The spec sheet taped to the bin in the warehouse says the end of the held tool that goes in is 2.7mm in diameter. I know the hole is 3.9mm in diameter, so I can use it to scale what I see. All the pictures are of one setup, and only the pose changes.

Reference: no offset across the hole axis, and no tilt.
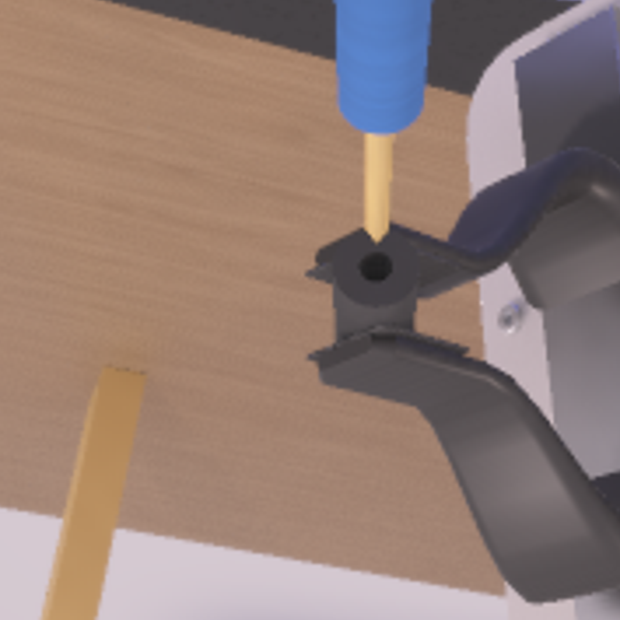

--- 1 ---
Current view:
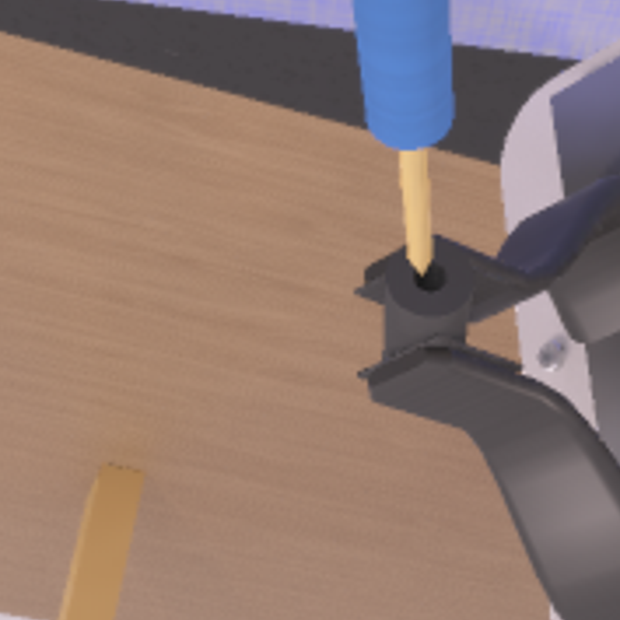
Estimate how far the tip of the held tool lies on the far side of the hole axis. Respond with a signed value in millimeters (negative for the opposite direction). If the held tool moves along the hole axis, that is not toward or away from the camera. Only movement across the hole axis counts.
-2.5

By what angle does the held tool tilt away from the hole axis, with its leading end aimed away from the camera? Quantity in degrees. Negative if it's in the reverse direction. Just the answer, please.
1

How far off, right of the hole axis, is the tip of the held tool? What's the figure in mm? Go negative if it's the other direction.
-1.0

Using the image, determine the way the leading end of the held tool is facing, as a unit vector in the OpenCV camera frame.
[0.07, 0.58, 0.81]

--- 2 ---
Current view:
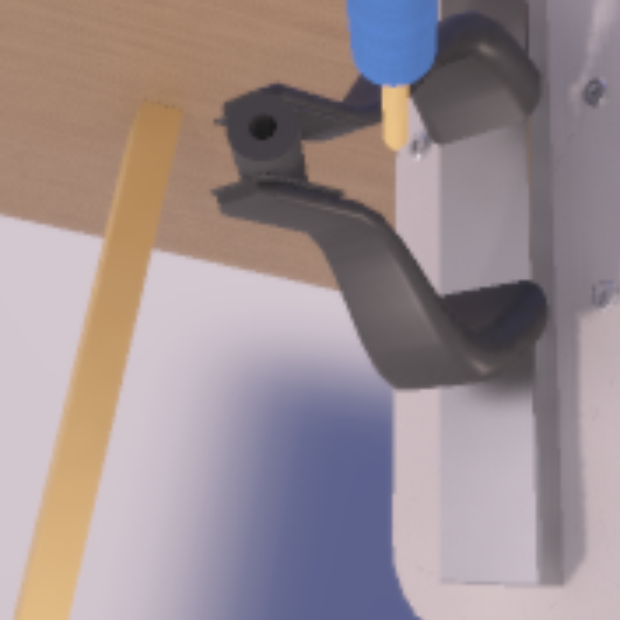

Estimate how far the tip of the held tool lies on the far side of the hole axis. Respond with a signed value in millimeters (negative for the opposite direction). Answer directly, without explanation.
-15.1

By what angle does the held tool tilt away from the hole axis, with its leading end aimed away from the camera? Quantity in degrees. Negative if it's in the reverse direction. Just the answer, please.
0

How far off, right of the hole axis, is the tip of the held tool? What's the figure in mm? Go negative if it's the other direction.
16.6

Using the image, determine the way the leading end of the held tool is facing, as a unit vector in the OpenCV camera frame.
[0.03, 0.34, 0.94]

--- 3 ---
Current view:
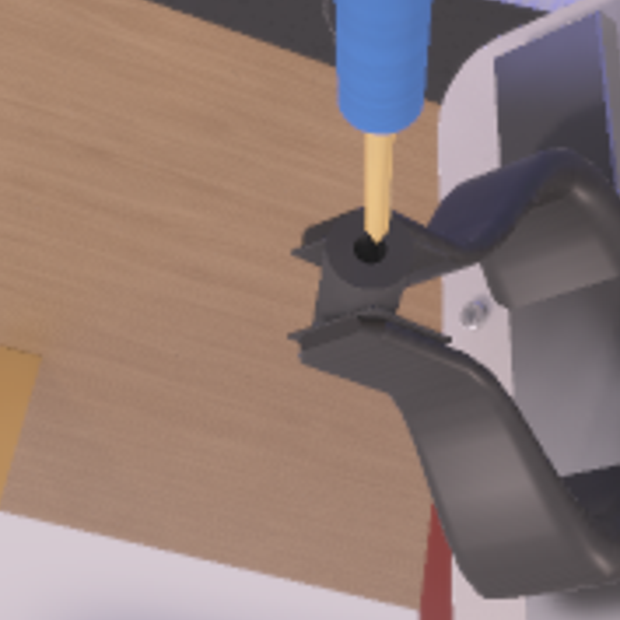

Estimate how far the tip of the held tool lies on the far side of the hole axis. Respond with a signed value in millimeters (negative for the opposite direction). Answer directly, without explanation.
-0.9

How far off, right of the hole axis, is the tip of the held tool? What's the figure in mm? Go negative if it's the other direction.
0.5

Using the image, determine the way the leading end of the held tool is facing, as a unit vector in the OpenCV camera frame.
[-0.01, 0.52, 0.85]

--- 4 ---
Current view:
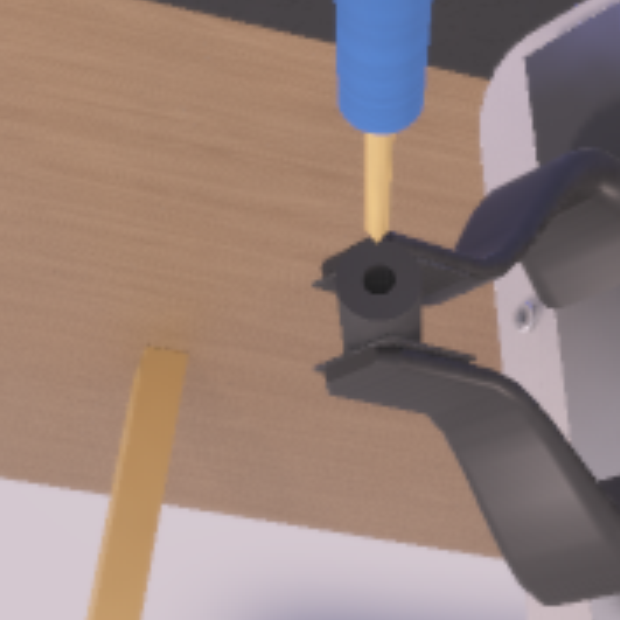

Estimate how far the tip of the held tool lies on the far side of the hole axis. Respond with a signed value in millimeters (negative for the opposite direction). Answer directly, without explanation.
1.3

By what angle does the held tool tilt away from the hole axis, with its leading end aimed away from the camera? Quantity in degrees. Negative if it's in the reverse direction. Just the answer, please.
-1

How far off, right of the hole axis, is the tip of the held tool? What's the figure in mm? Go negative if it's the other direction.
0.0

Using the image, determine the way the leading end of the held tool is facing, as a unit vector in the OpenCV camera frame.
[-0.01, 0.52, 0.85]

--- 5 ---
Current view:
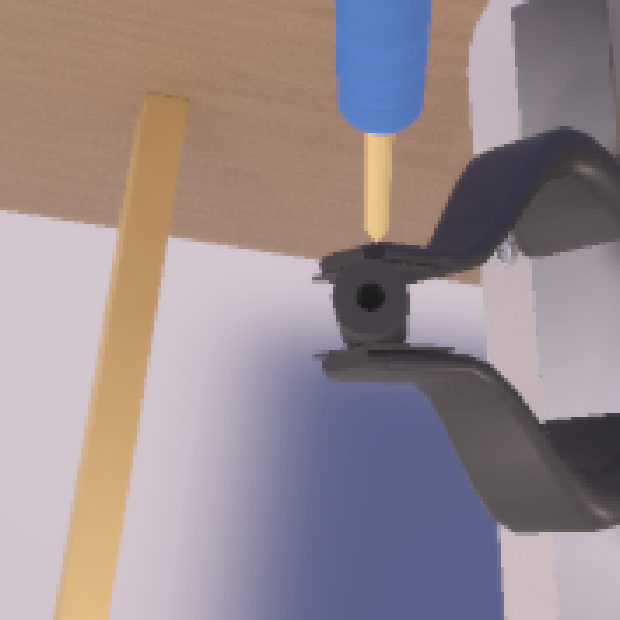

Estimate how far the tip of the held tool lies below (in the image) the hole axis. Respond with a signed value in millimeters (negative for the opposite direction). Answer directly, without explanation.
-0.9

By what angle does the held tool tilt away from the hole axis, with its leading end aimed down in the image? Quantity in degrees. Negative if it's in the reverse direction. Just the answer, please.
13

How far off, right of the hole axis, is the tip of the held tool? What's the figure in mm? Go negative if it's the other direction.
1.4

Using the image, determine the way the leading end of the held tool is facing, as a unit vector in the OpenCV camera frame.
[-0.01, 0.52, 0.85]

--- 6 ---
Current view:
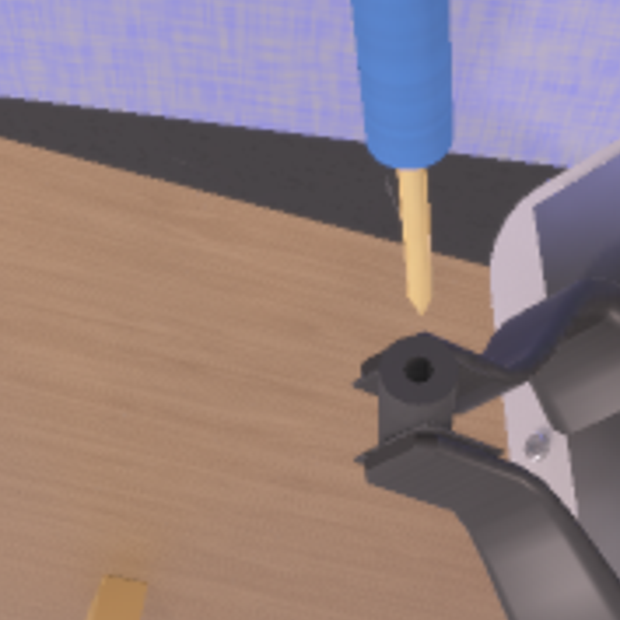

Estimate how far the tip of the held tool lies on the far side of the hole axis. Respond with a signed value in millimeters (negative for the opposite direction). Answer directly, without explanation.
-9.3

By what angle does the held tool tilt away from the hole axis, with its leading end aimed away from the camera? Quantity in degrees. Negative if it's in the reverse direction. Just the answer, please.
0

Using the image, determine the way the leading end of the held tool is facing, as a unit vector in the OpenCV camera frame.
[0.07, 0.66, 0.75]

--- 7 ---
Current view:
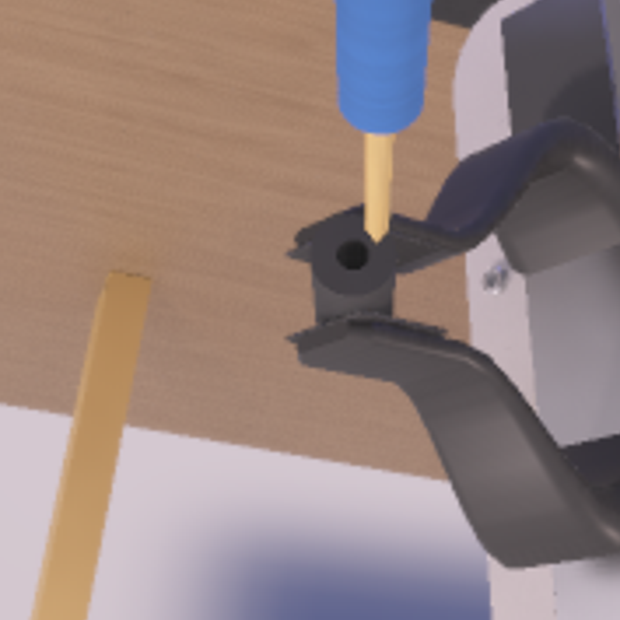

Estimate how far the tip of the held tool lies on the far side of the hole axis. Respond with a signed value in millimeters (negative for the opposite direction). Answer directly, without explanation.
-1.0

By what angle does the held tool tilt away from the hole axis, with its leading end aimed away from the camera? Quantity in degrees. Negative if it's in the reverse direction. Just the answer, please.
-4

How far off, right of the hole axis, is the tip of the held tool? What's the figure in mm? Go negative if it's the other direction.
2.7

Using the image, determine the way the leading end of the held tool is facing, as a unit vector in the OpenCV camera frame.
[-0.01, 0.52, 0.85]
